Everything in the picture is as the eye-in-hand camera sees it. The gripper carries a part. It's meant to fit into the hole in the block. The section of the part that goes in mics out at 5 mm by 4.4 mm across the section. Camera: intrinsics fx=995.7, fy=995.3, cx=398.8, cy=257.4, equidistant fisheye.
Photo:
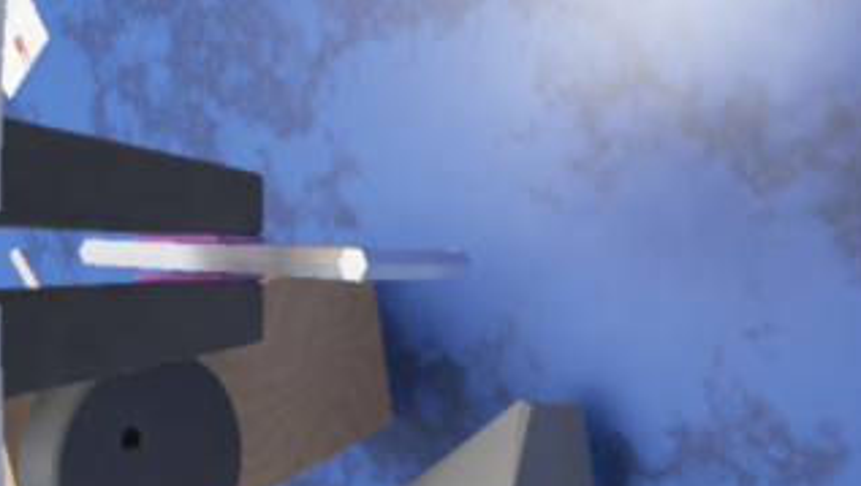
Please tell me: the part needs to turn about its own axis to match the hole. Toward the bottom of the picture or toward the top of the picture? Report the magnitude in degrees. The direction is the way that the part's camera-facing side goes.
Can't tell exactly from this view: probably between 6 degrees down and 38 degrees down. A closer look or another angle would help.
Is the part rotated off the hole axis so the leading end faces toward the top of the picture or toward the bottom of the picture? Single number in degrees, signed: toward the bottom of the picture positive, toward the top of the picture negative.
-1
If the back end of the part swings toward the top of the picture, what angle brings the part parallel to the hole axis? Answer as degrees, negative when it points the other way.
1
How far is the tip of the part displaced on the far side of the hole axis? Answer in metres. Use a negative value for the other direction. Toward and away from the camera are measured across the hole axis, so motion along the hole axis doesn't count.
-0.017
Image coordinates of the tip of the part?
(89, 251)
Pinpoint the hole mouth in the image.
(132, 438)
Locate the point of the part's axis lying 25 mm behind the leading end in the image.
(170, 255)
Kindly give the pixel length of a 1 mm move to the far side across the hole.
3.9
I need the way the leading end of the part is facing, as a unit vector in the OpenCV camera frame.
[-0.79, -0.03, 0.61]
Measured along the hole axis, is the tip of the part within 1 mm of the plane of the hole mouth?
Yes
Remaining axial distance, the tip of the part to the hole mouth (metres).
0.000 m
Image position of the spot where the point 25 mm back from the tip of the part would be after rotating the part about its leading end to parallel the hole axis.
(169, 253)
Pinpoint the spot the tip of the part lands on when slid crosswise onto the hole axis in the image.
(133, 439)
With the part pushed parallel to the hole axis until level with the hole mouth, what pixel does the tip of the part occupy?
(89, 251)
